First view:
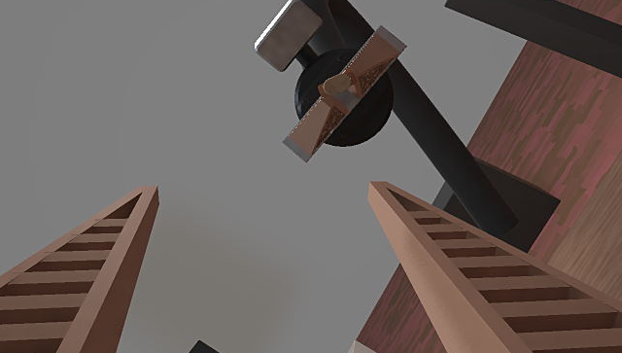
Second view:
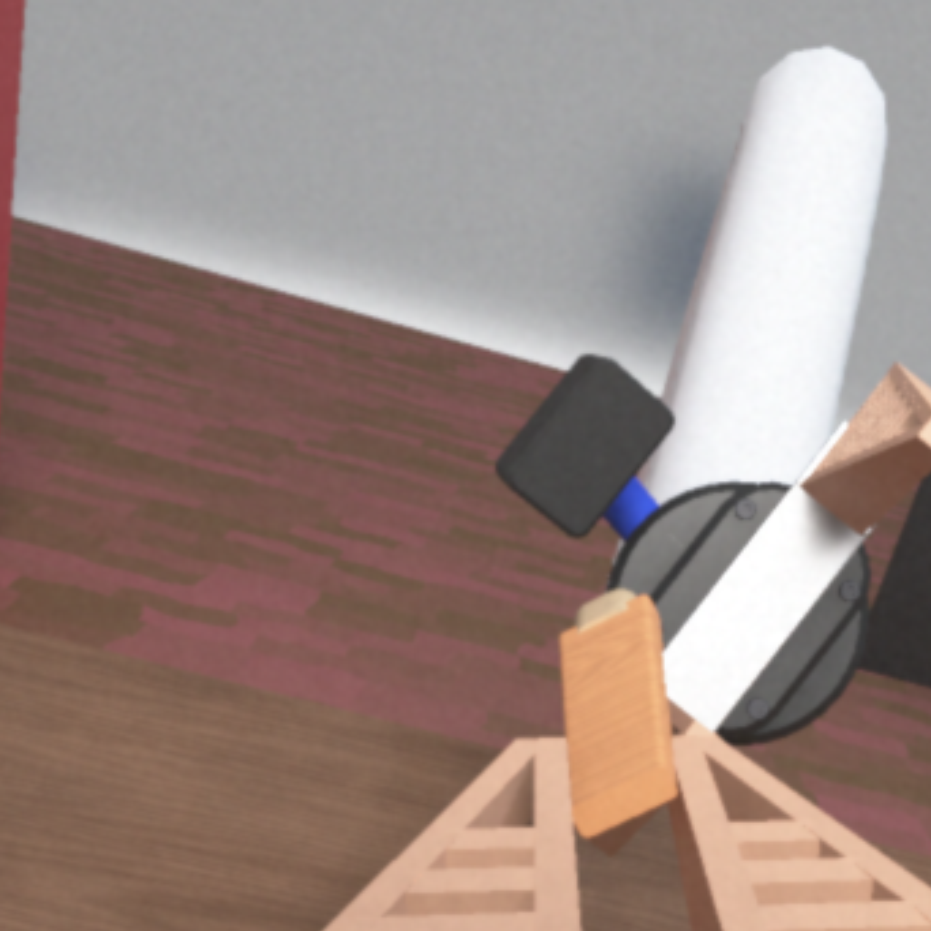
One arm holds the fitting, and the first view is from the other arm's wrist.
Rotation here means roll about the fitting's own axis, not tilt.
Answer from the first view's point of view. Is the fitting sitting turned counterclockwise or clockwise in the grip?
Clockwise
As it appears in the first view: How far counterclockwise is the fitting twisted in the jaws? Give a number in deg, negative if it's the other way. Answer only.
-26.9
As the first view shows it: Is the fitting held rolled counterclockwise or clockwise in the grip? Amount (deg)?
26.9° clockwise
